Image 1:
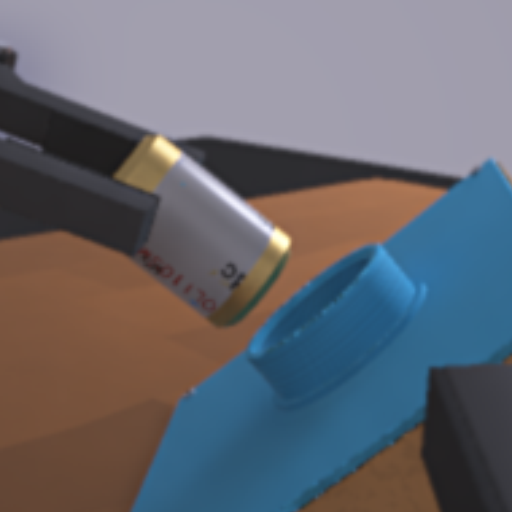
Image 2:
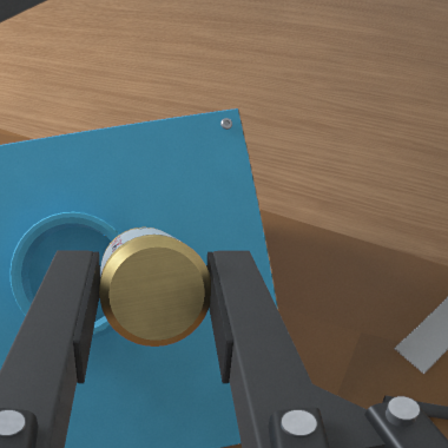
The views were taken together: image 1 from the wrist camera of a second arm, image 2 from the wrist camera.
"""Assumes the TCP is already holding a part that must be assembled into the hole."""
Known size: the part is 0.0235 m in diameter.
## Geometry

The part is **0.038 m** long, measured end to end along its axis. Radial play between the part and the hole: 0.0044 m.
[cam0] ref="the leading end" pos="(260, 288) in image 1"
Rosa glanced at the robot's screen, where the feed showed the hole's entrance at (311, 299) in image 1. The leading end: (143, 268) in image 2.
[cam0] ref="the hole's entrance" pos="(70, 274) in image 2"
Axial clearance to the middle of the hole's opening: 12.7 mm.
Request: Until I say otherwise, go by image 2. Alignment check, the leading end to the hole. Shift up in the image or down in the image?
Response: Down
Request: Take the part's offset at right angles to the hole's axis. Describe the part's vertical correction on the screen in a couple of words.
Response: Move it down
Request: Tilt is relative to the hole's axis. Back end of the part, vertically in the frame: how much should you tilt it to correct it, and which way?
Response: 10.2°, up
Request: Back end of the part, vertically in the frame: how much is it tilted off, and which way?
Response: 10.2°, down
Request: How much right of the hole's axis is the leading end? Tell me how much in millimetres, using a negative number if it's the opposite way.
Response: 22.4
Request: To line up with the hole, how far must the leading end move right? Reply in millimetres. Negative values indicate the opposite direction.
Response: -22.4
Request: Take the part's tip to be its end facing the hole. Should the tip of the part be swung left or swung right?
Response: It should be swung right.
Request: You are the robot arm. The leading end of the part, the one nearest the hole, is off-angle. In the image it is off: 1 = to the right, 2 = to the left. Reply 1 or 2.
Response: 2
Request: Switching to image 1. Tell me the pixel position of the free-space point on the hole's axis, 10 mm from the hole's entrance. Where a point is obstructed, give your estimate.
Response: (282, 265)
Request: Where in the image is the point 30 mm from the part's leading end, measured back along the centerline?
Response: (145, 197)
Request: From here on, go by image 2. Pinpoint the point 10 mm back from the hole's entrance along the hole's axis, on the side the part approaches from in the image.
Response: (65, 273)
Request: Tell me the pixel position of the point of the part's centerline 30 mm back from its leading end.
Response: (153, 287)
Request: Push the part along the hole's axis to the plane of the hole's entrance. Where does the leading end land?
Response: (144, 270)
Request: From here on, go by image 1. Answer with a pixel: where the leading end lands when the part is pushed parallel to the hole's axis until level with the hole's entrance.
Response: (299, 334)
